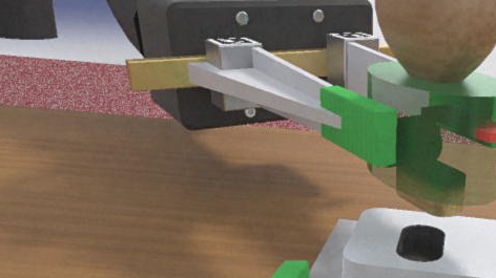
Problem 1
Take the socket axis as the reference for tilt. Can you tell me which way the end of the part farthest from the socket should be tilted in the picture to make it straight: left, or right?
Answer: Right
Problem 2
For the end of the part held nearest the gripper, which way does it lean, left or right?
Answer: left
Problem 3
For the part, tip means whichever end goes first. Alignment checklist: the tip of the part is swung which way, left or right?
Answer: right
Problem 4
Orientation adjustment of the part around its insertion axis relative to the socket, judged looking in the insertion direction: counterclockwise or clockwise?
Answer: clockwise
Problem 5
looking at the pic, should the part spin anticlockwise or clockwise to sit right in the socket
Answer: clockwise
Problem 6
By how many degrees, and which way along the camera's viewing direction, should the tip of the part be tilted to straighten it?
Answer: 3° toward the camera
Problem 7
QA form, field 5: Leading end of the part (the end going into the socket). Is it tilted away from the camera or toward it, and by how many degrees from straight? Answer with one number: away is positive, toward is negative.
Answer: 3°
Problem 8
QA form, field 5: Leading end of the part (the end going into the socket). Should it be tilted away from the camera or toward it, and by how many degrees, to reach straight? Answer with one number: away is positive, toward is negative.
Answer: -3°
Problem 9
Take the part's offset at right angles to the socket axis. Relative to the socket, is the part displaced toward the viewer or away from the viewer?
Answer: Away from the viewer
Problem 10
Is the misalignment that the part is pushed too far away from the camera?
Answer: Yes
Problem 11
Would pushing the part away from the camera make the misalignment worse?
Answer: Yes
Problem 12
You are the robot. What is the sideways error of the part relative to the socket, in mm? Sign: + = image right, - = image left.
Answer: +1 mm
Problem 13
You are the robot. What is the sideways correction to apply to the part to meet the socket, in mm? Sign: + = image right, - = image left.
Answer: -1 mm
